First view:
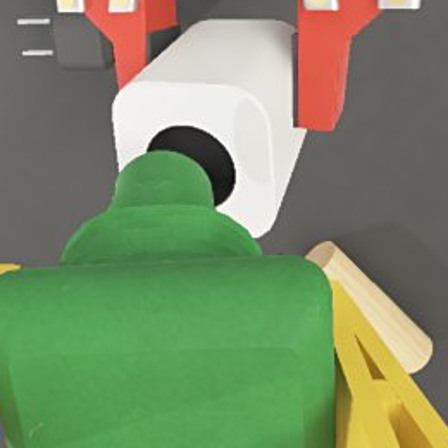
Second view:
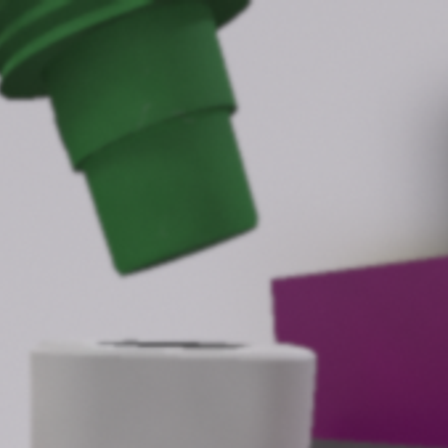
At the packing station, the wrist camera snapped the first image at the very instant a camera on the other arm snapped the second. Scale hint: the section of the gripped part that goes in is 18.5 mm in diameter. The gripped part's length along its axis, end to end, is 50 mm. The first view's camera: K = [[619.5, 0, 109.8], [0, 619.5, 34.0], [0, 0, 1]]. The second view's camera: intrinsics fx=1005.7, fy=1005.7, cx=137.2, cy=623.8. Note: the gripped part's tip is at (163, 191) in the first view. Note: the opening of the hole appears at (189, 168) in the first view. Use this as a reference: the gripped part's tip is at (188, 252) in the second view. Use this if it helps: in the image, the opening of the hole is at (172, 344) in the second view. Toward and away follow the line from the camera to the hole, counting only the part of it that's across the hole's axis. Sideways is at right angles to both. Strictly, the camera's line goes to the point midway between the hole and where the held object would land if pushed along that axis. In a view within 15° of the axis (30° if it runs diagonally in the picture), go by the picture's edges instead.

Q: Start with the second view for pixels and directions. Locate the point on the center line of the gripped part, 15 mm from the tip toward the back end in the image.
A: (149, 125)
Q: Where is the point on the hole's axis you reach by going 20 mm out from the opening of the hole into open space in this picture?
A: (177, 172)
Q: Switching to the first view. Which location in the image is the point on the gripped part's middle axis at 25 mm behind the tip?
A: (161, 281)
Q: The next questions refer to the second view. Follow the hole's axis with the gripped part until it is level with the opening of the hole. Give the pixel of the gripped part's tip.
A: (185, 345)
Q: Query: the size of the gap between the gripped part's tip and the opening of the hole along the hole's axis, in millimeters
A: 11 mm
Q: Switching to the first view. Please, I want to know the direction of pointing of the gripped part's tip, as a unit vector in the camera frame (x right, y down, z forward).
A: [0.09, -0.30, 0.95]
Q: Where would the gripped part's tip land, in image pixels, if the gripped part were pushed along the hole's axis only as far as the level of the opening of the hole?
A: (181, 164)
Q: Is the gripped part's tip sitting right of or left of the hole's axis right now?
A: Left
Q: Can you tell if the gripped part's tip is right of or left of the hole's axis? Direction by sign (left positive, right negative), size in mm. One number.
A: 2
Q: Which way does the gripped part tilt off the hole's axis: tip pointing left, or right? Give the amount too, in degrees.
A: Left, 17.4°
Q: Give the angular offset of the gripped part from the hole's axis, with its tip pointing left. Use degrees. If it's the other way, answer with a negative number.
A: 17.4
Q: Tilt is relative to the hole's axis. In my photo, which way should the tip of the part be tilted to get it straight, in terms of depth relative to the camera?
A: Toward the camera
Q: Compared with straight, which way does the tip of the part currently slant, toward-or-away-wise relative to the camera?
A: Away from the camera
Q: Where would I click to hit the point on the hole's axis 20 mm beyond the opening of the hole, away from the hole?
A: (153, 222)
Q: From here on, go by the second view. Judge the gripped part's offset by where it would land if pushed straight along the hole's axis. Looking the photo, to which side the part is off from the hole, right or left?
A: Right
